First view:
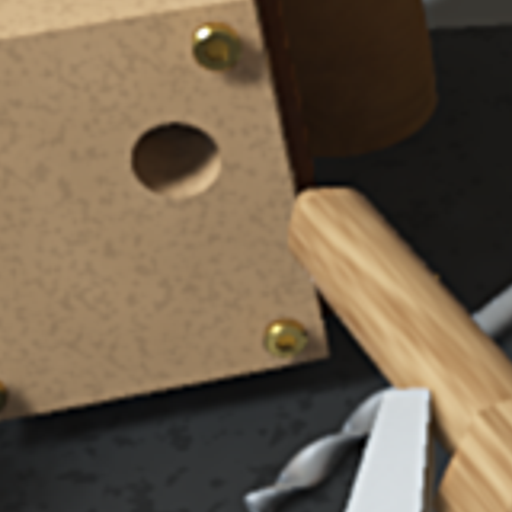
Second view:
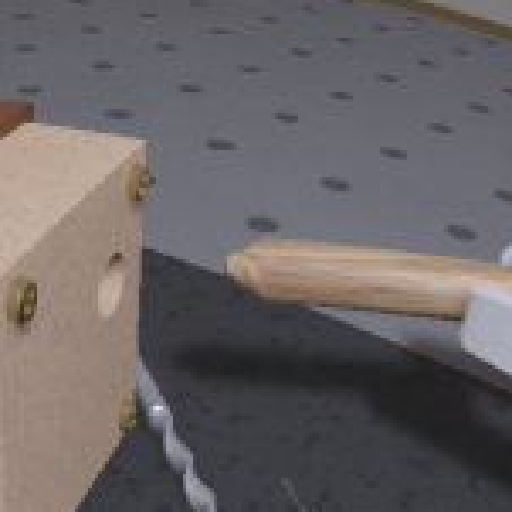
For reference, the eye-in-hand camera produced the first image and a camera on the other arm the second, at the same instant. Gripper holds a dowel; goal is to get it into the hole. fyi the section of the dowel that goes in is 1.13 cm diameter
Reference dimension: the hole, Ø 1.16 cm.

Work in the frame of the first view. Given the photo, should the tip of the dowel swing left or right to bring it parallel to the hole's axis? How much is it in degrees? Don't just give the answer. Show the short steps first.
Tip at (309, 203)
50 mm back along its center line: (499, 431)
If it were straight, that would be at (357, 477)
The difference has a component of 146.9 px right
At about 9.83 px/mm, that's 146.9 / 9.83 = 14.9 mm
Its tail end leans asin(14.9 / 50) = 17° that way, so its tip points left
Final answer: 17° right
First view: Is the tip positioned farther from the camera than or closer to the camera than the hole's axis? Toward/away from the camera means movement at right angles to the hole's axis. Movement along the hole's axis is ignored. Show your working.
The first view: tip at (309, 203), hole at (176, 160)
The second view: tip at (226, 265), hole at (111, 286)
Let g be the gap along the axis, d the offset away from the first view's camera, and s the offset to the right in the first view
s ≈ 16.0 mm
In the first view it looks 5.8 mm out along the axis: 0.53 g + 0.85 d - 0.06 s = 5.8
In the second view it looks 18.7 mm out along the axis: 0.95 g + 0.13 d + 0.28 s = 18.7
Solving: g = 15.2 mm, d = -1.5 mm
Final answer: Closer
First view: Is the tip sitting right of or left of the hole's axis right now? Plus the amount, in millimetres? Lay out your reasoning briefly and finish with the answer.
Tip at (309, 203), hole at (176, 160)
Gap along the axis ≈ 15.1 mm
Pushed straight in, it lands at (297, 140)
Its miss has a component of 123.3 px right
Scale that way ≈ 7.72 px/mm
Offset = 123.3 / 7.72 = 16.0 mm
Final answer: 16.0 mm right
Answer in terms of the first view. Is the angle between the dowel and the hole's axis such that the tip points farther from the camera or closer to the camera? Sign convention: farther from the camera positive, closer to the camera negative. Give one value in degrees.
2
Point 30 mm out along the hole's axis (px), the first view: (184, 297)
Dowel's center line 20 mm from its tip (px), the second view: (339, 276)
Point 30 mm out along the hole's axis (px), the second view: (287, 328)
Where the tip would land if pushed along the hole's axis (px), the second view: (145, 248)
